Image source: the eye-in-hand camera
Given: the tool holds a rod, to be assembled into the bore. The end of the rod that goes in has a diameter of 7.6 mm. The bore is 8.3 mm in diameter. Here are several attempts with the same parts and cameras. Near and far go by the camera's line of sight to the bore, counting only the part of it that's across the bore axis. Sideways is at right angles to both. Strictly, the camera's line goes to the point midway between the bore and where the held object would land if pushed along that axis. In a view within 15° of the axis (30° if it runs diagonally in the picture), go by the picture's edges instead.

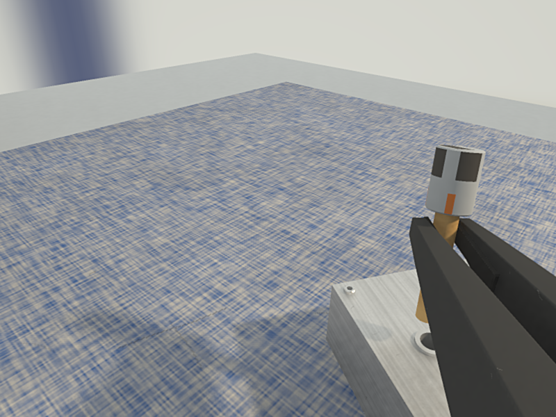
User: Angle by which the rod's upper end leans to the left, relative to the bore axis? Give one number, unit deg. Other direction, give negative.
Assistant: +3.6
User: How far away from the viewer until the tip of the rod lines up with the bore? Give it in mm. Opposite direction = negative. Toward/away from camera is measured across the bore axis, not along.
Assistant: -0.2
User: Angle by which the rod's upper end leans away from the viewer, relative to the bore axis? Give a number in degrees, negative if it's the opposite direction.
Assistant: +15.1

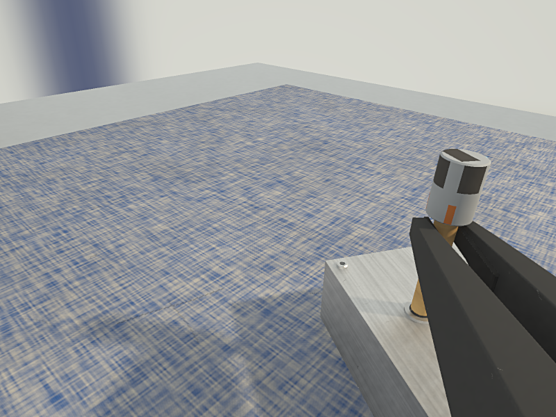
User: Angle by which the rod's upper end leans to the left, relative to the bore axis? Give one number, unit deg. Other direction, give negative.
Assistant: -1.7
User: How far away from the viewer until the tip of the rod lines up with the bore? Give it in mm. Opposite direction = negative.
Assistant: +0.1
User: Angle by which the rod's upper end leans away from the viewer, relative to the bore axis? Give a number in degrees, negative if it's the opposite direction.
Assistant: +2.1
